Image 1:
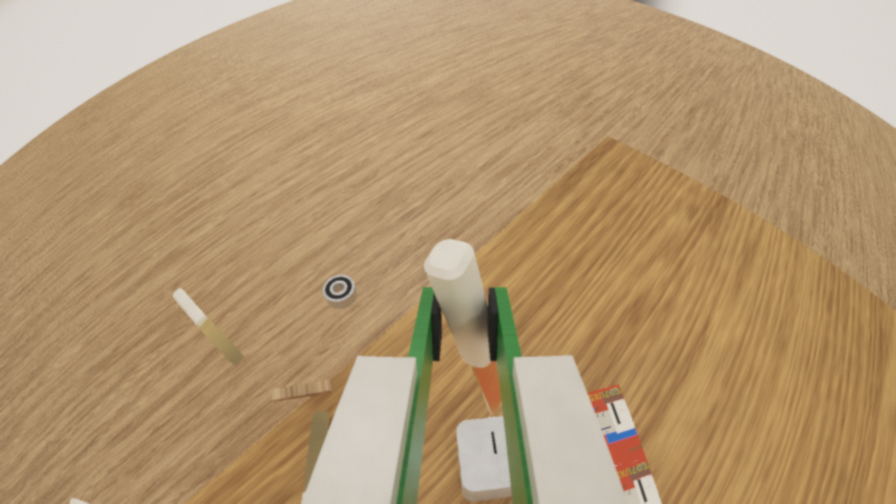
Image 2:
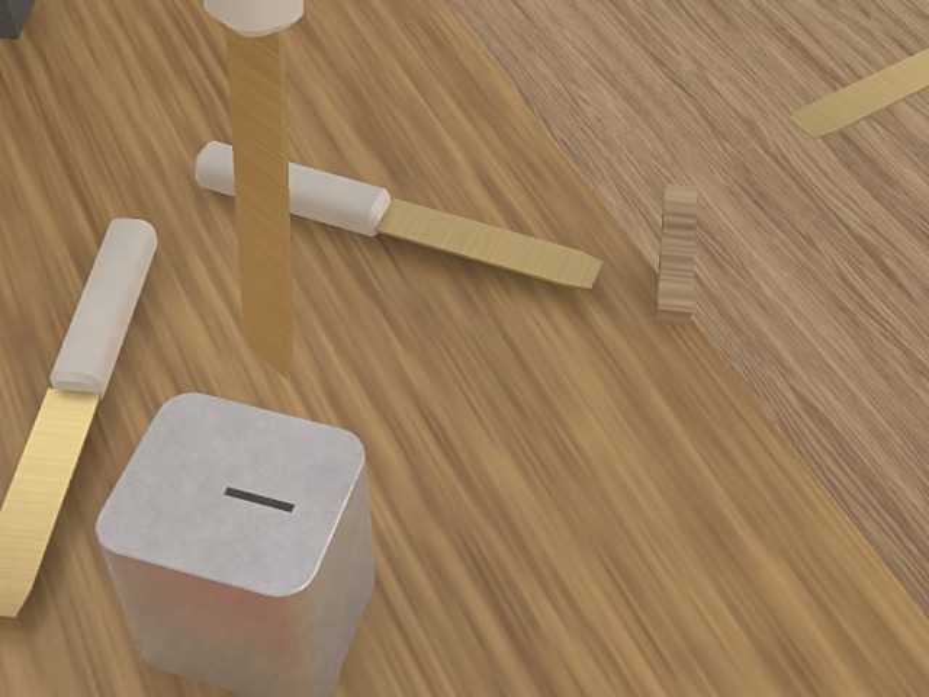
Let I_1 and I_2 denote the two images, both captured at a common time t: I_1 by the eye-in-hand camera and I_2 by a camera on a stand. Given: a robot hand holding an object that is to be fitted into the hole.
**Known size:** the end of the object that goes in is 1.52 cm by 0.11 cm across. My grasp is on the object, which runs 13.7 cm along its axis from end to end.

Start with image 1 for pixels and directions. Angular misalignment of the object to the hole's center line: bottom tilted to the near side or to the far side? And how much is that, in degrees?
far side, 3.3°

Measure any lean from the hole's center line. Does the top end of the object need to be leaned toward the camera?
No

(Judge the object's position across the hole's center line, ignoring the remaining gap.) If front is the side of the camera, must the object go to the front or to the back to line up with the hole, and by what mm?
To the front, 7.8 mm.

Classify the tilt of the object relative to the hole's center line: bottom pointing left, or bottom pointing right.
right

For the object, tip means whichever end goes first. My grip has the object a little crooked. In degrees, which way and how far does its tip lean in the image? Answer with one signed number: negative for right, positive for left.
-9.6°

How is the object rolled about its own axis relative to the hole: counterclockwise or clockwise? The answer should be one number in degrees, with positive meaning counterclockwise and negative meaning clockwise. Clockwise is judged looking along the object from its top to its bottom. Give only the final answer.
-32.2

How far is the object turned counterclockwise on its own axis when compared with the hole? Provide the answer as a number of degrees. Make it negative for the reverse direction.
-32.2

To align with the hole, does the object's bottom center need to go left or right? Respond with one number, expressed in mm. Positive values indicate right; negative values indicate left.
2.5

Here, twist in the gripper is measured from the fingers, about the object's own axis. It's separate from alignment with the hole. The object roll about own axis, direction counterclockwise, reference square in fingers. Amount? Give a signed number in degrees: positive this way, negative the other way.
-25.8
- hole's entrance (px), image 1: x=494, y=442
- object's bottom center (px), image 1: x=498, y=406
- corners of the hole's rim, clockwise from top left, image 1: x=490, y=431, x=494, y=431, x=497, y=453, x=494, y=454
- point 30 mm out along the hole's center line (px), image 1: x=497, y=430
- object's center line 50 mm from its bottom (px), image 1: x=486, y=372
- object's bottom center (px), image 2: x=268, y=362
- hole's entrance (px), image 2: x=259, y=499
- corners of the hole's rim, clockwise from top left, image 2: x=227, y=486, x=295, y=504, x=291, y=512, x=223, y=494
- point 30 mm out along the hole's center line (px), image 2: x=243, y=417
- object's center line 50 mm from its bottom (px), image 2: x=259, y=136
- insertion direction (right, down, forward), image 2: [-0.01, 0.65, 0.76]
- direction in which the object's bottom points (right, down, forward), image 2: [-0.06, 0.76, 0.64]
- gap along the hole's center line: 51.3 mm
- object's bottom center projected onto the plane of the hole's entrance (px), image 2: x=292, y=510
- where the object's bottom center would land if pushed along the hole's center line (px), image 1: x=492, y=431

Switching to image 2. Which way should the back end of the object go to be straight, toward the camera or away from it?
Toward the camera, by 8.6°.

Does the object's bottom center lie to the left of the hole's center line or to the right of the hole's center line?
right

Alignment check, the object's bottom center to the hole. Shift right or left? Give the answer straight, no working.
left
